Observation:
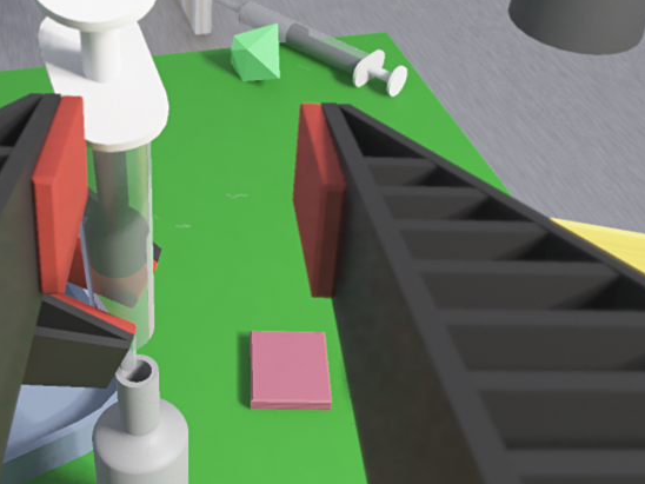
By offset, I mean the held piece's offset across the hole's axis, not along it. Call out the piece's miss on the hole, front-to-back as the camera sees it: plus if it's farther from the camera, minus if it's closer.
-1 mm
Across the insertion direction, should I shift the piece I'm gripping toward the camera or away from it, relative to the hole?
I should shift it away from the camera.
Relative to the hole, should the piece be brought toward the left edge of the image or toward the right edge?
It should be brought toward the right edge.
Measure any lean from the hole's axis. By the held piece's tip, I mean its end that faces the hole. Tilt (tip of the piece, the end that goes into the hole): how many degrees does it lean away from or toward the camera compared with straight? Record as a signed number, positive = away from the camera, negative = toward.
17°
